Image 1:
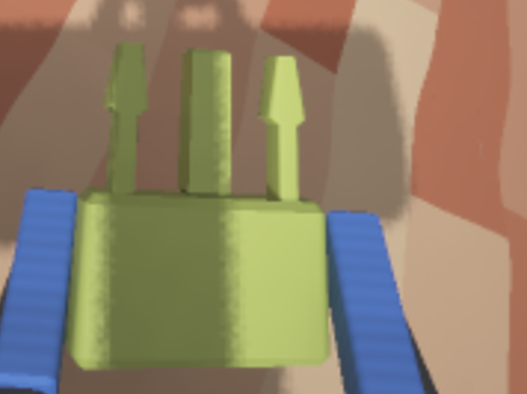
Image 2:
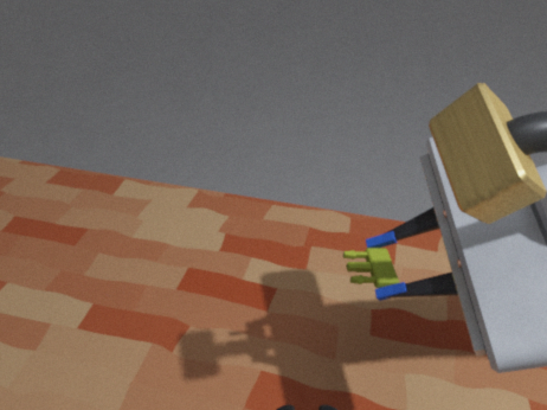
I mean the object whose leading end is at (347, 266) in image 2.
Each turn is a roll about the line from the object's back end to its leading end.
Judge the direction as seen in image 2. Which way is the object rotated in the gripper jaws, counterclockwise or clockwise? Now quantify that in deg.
Counterclockwise, 15°

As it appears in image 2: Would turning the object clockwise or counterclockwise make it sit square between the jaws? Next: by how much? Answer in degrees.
Clockwise, 15°

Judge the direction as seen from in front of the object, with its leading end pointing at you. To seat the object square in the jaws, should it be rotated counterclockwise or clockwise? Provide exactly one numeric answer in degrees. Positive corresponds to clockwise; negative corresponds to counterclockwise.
15

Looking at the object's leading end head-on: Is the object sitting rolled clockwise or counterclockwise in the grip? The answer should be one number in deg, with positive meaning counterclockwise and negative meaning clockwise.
15
